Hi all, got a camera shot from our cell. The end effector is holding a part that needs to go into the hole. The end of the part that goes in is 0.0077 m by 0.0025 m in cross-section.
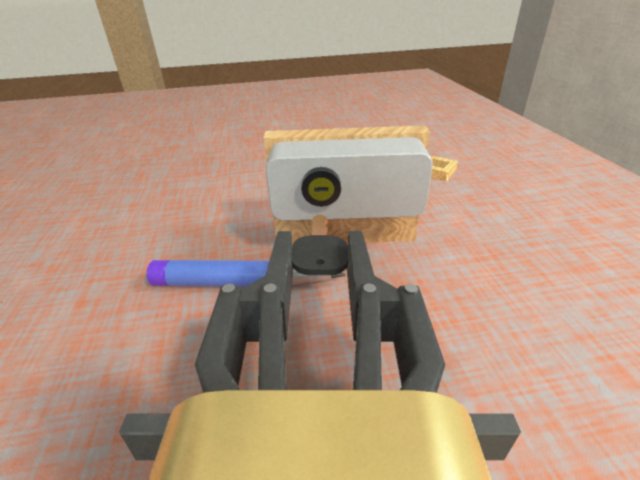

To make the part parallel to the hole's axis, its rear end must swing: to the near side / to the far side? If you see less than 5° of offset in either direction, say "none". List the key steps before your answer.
If it were straight, the part would be seen about 32° from end-on
It's seen about 32° from end-on
Its rear end leans 32 - 32 = 0°
So: none
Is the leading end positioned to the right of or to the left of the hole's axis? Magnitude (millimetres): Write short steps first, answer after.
Leading end at (320, 216), hole at (321, 189)
Gap along the axis ≈ 9.7 mm
Pushed straight in, it lands at (320, 207)
Its miss has a component of 1.3 px left
Scale that way ≈ 1.83 px/mm
Offset = 1.3 / 1.83 = 0.7 mm
So: 0.7 mm left
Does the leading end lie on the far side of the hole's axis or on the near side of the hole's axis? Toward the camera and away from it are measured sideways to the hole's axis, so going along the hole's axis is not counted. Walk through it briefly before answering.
Leading end at (320, 216), hole at (321, 189)
Gap along the axis ≈ 9.7 mm
Pushed straight in, it lands at (320, 207)
Its miss has a component of 17.7 px to the far side
Scale that way ≈ 1.61 px/mm
Offset = 17.7 / 1.61 = 11.0 mm
So: Far side
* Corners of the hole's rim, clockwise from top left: (313, 187), (328, 186), (328, 191), (314, 191)
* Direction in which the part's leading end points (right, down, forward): [0.00, -0.58, 0.81]
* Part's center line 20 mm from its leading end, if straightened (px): (320, 238)
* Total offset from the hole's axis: 11.0 mm
